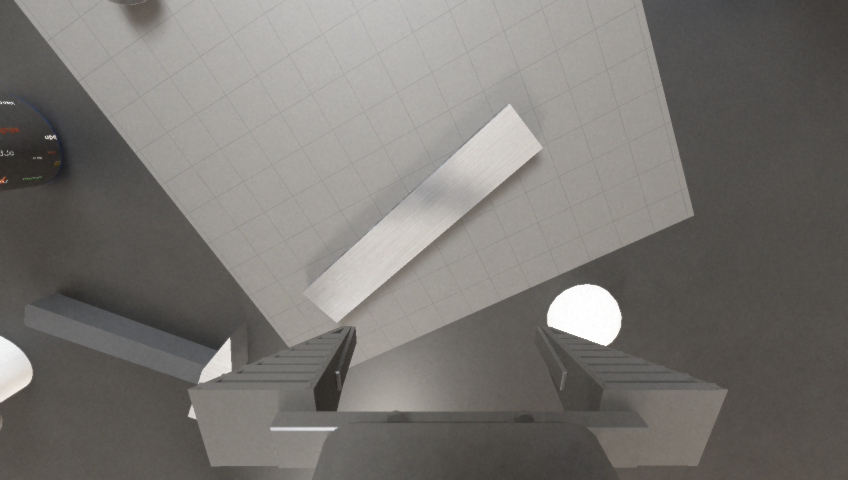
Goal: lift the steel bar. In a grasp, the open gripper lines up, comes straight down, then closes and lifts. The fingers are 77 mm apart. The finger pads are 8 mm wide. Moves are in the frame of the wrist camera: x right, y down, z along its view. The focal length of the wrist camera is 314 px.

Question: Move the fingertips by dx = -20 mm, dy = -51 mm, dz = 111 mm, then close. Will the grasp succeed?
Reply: No.

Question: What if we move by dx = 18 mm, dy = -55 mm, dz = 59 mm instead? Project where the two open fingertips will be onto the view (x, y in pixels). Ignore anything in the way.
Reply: (406, 216) and (530, 217)

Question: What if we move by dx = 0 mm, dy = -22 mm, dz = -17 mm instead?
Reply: (346, 288) and (550, 288)
